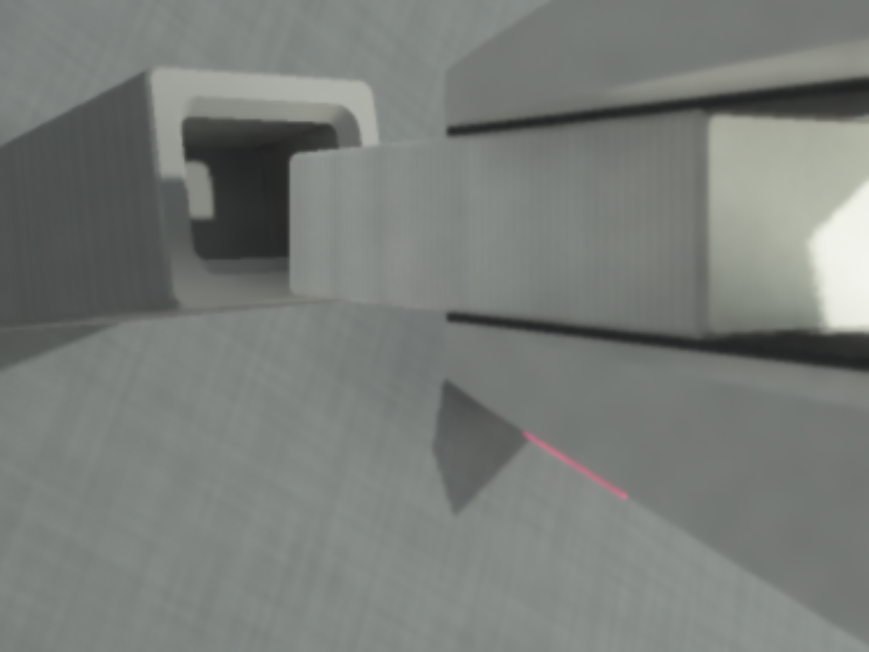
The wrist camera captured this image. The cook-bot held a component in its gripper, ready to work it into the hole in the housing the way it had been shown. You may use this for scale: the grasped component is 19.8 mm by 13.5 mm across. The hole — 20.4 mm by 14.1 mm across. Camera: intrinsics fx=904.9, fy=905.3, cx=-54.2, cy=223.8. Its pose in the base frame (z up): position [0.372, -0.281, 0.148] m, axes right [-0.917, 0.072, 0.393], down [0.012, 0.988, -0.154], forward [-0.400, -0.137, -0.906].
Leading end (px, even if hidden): [370, 224]
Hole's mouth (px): [280, 184]
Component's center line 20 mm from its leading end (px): [564, 224]
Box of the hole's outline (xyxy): [189, 111, 365, 258]
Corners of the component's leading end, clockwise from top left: [290, 158], [444, 162], [444, 286], [290, 290]
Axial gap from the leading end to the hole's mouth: 3.1 mm
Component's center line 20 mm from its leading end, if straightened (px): [577, 185]
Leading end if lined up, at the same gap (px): [304, 178]
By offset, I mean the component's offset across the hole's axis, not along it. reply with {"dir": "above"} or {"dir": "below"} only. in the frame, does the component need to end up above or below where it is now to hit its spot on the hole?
{"dir": "above"}
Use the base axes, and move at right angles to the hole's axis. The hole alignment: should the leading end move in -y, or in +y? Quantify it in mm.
4.5 mm -y
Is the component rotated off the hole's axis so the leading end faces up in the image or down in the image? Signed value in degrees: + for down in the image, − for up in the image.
-8
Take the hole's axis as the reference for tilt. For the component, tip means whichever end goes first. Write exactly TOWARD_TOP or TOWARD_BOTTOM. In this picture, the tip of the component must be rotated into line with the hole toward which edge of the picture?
TOWARD_BOTTOM
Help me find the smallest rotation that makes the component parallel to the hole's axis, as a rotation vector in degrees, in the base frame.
[9, -5, 0]
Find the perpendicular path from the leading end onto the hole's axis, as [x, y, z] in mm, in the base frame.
[7.9, -4.5, 0.0]
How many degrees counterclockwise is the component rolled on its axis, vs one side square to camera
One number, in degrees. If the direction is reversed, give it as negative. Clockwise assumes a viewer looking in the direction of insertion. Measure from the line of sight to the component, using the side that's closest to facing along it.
0
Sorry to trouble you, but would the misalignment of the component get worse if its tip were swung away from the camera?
Yes
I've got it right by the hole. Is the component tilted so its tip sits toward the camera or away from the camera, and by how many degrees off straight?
Tip away from the camera, 7°
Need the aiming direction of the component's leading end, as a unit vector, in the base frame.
[-0.09, -0.15, -0.98]
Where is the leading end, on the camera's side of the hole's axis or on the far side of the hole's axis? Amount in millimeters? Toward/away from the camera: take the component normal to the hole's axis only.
7.0 mm to the far side
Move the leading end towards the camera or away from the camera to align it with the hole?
Towards
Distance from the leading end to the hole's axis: 9.1 mm
